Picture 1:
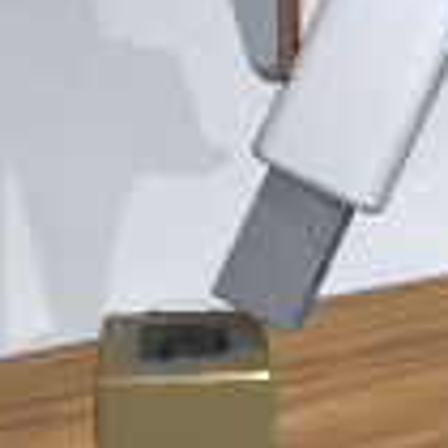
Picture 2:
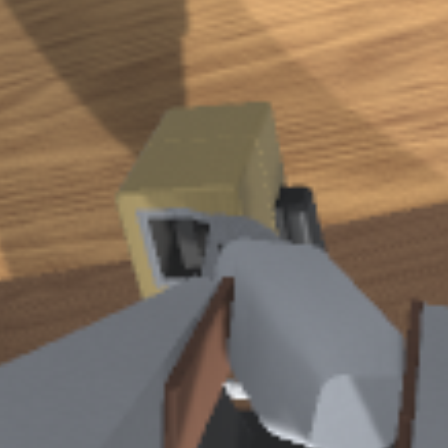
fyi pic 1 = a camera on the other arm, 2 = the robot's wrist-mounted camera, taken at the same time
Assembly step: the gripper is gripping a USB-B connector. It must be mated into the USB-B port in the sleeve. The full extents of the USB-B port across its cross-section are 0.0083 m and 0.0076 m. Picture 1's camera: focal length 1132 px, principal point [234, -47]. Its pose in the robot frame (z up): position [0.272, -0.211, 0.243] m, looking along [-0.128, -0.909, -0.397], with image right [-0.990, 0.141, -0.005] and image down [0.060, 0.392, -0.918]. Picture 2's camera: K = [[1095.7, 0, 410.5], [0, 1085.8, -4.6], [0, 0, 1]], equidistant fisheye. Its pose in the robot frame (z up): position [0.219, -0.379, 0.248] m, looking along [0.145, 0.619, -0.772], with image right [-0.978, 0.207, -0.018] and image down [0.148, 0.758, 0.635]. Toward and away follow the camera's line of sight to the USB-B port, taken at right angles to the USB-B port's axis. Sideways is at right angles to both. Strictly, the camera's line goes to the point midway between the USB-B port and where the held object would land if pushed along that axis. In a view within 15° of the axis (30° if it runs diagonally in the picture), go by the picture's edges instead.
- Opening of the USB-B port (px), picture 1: [183, 340]
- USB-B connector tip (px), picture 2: [237, 249]
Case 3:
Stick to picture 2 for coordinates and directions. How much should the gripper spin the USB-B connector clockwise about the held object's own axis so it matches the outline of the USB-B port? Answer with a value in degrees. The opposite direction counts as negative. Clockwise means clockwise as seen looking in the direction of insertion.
-22
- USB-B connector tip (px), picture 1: [258, 311]
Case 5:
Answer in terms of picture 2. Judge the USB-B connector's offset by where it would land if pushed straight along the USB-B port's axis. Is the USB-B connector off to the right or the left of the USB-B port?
It's off to the right.
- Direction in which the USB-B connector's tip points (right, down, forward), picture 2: [-0.39, -0.14, 0.91]
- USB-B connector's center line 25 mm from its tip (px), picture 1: [378, 52]
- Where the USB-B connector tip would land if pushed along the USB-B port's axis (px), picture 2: [240, 239]
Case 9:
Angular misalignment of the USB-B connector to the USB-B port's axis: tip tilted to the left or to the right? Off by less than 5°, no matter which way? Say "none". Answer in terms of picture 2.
Left
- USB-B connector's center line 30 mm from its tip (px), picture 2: [323, 368]
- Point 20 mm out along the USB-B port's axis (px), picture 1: [180, 111]
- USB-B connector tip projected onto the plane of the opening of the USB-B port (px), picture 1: [258, 335]
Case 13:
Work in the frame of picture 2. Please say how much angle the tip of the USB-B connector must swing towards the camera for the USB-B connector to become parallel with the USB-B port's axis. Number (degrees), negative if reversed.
+19
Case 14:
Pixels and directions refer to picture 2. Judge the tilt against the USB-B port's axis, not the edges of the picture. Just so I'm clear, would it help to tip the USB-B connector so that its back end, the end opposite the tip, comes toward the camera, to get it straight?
No
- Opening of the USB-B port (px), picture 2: [186, 248]
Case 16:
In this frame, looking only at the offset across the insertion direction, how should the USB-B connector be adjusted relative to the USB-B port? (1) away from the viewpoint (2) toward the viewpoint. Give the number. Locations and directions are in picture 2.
1
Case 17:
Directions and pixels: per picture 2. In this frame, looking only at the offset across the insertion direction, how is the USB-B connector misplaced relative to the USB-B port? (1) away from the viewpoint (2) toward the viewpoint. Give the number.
2
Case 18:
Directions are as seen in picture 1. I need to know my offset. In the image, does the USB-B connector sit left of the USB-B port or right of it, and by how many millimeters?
Right of it, 6.5 mm
